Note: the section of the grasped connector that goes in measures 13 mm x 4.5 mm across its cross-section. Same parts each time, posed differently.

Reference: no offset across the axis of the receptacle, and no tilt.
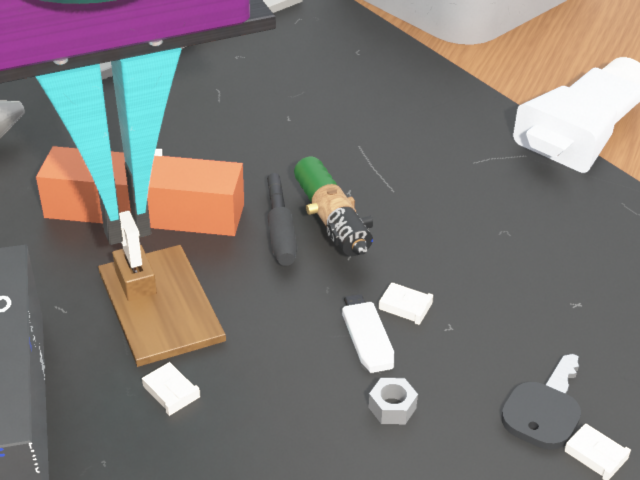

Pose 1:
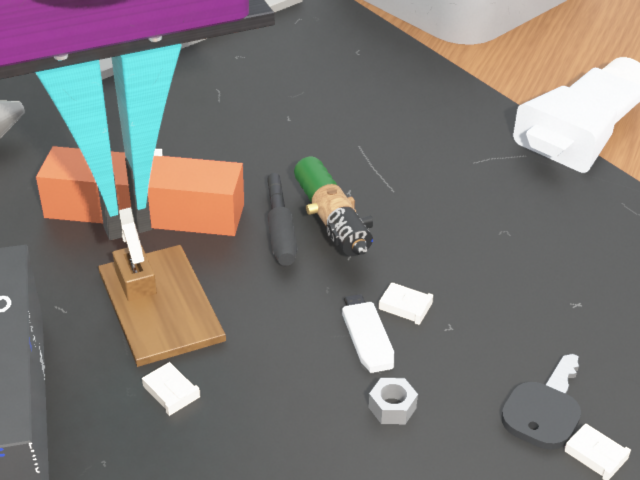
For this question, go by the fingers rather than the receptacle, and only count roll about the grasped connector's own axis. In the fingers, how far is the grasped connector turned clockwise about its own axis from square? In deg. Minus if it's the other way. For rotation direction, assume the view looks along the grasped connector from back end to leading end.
9
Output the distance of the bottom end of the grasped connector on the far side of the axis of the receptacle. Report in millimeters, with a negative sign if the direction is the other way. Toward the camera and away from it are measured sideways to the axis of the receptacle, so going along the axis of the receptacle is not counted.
0.3
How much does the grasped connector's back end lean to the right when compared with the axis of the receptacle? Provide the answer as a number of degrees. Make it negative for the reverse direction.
-7
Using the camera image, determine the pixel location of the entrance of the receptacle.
x=133, y=262

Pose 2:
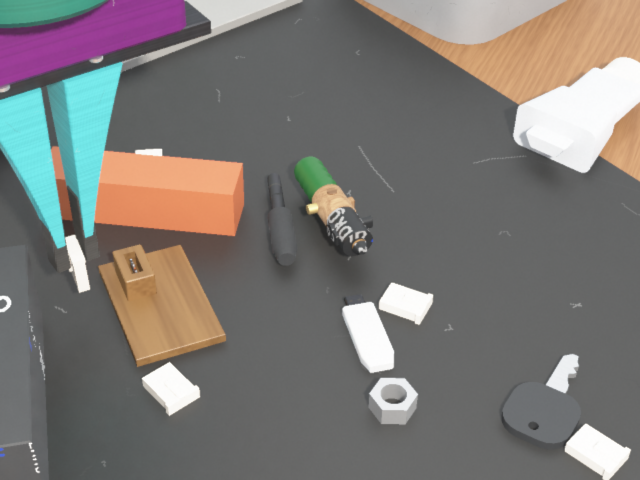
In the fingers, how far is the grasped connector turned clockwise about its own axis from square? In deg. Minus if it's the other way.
10
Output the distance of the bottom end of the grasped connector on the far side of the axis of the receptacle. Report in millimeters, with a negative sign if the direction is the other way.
-10.0
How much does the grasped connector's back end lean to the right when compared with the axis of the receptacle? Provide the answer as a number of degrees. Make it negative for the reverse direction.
-1
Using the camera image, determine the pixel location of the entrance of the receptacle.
x=133, y=262

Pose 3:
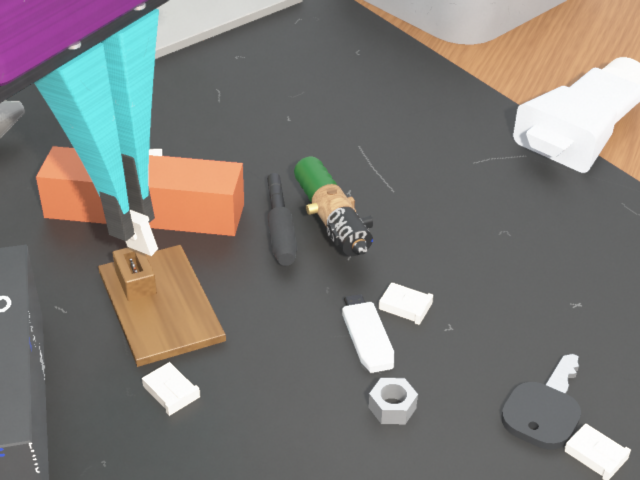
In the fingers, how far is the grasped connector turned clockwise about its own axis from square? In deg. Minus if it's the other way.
0
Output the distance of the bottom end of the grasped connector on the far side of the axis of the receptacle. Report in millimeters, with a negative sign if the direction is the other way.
-1.7
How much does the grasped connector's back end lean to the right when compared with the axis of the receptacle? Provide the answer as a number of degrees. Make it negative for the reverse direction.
-10
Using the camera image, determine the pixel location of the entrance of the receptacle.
x=133, y=262

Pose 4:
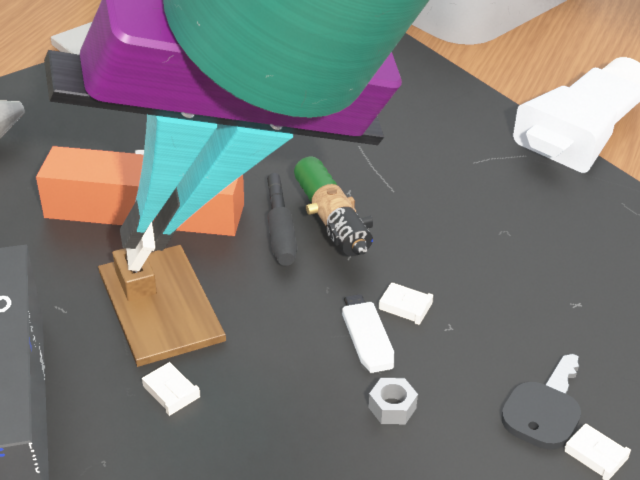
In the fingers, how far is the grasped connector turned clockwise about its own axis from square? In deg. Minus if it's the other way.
3
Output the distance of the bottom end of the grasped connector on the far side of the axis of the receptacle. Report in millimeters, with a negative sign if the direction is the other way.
0.1
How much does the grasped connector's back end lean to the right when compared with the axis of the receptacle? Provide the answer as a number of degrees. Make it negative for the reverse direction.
23
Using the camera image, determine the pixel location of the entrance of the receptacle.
x=133, y=262

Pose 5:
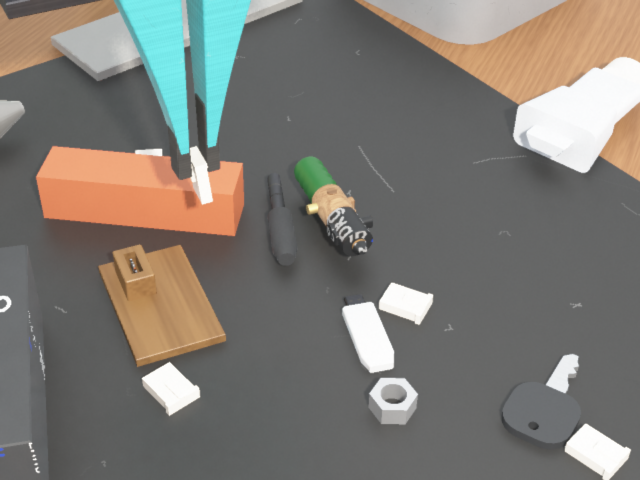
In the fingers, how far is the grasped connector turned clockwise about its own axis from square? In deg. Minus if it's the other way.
5
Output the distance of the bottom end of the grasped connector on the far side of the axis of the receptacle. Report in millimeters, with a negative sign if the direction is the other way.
4.5
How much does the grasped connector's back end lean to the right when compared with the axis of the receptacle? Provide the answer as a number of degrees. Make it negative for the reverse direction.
-5
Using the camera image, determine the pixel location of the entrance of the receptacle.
x=133, y=262

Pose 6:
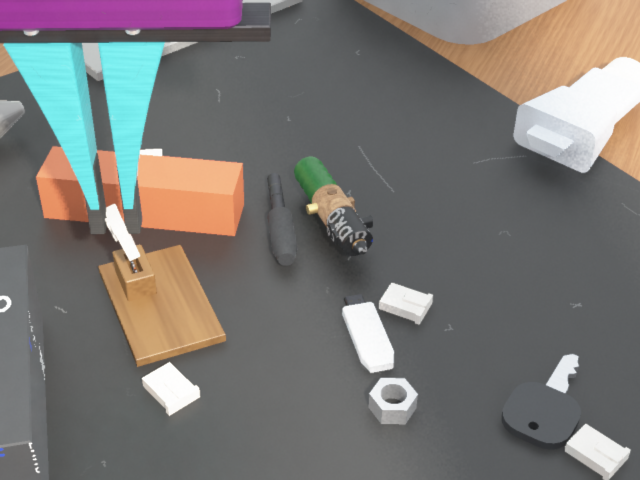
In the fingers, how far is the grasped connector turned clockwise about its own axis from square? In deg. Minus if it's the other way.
-22
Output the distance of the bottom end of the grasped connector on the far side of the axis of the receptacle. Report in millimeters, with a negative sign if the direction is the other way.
-10.6
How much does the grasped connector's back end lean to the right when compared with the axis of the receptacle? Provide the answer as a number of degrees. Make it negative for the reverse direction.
-15
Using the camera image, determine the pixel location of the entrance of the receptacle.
x=133, y=262

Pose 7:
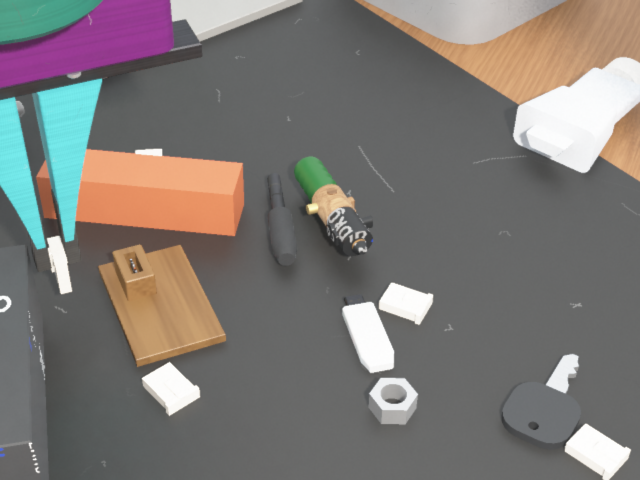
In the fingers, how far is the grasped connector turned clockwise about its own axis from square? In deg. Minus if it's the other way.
2
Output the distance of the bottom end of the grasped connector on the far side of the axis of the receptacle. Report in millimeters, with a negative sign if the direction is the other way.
-7.9
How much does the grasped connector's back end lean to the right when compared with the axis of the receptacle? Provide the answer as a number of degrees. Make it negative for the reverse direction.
0
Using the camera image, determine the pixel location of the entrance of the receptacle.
x=133, y=262
